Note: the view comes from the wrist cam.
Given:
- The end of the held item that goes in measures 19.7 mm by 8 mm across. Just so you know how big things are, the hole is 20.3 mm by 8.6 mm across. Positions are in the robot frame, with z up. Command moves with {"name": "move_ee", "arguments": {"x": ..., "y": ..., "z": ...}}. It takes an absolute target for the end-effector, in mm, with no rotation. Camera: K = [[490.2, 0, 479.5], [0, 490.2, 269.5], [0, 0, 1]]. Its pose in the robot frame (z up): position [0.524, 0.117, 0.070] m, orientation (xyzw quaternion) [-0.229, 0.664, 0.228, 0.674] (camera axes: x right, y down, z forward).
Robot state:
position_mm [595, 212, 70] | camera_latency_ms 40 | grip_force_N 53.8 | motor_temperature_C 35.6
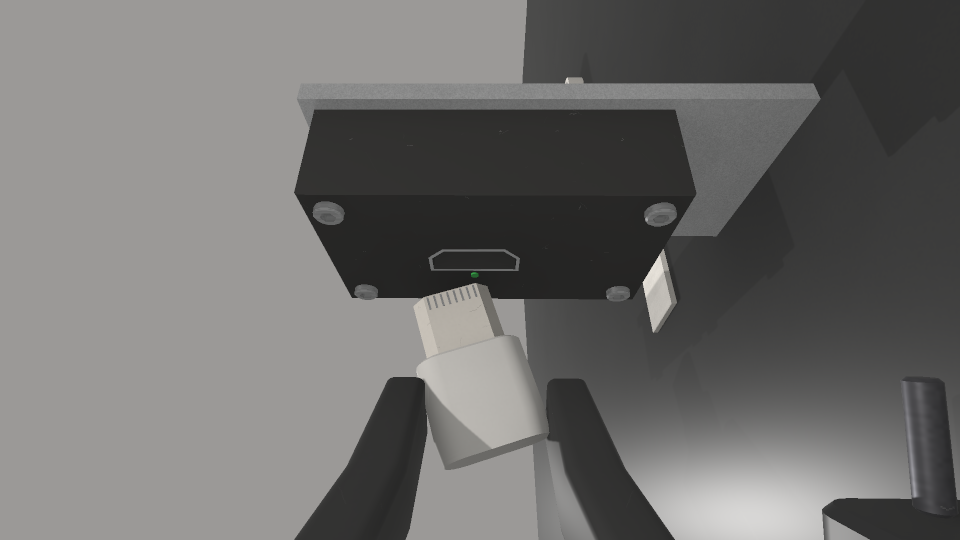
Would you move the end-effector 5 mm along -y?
{"name": "move_ee", "arguments": {"x": 595, "y": 207, "z": 70}}
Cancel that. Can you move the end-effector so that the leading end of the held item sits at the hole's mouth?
{"name": "move_ee", "arguments": {"x": 594, "y": 200, "z": 64}}
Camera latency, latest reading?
40 ms
